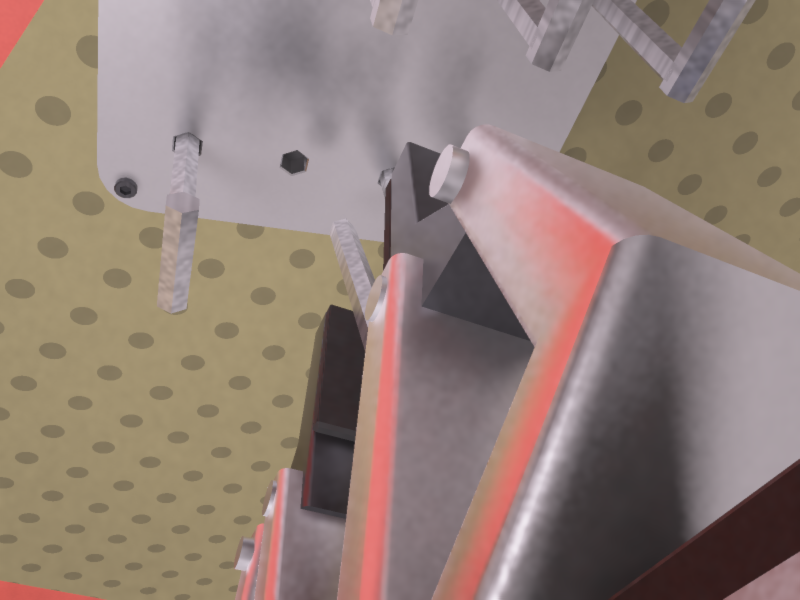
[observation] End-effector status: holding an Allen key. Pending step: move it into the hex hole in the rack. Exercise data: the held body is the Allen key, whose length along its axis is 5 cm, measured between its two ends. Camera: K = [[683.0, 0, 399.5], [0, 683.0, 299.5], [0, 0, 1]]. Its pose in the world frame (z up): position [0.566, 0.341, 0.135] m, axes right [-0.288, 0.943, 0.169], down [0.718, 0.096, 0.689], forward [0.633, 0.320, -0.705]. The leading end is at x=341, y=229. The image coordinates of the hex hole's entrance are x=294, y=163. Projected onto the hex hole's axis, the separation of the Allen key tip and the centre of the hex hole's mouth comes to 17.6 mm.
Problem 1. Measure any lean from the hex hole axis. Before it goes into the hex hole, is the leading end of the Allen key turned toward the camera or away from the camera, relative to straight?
away
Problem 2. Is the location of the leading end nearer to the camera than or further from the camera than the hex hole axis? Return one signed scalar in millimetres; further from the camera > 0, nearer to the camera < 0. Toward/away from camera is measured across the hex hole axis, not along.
+4.9
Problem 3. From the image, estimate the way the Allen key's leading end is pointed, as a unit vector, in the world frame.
[0.24, 0.02, -0.97]
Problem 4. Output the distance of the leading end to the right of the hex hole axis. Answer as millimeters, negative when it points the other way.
+7.5
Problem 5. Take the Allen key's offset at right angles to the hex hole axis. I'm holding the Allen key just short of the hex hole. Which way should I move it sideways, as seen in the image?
Left.
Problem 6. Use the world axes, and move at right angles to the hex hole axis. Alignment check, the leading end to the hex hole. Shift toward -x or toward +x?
-x
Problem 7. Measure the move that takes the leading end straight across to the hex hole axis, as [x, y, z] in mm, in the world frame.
[-2.2, -8.7, 0.0]
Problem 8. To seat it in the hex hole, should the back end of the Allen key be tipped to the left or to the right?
left
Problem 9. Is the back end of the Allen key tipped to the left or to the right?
right
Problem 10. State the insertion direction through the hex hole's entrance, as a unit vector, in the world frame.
[0.00, 0.00, -1.00]
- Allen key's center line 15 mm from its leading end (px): x=353, y=263
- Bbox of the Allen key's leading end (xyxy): [329, 218, 353, 240]
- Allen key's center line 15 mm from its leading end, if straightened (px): x=350, y=280
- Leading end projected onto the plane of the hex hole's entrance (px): x=332, y=178
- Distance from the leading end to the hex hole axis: 9.0 mm
